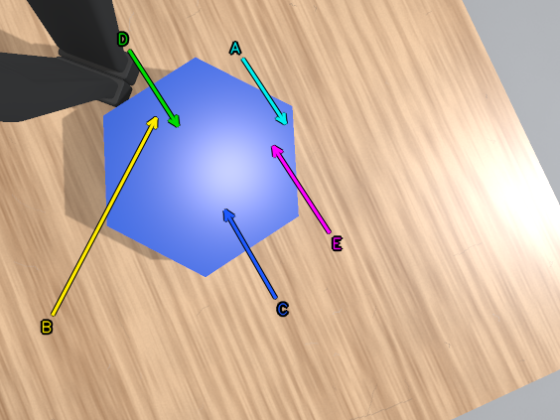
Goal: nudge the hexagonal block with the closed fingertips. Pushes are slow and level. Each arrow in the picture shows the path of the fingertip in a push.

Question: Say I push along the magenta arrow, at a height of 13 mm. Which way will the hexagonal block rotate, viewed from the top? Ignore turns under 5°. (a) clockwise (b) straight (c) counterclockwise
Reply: c
